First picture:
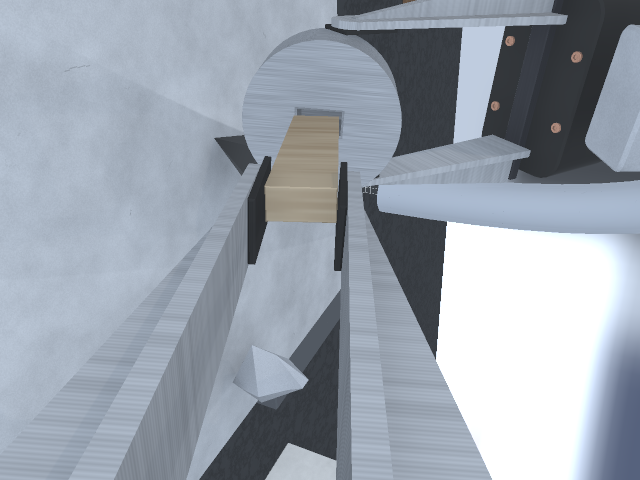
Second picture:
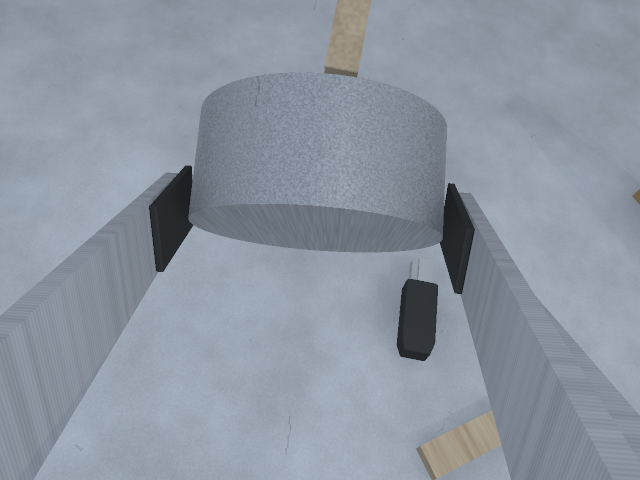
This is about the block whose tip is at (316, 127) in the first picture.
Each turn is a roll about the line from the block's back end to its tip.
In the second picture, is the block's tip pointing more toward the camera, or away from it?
Toward
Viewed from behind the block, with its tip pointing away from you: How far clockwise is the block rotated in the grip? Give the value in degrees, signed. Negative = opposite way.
-2.9
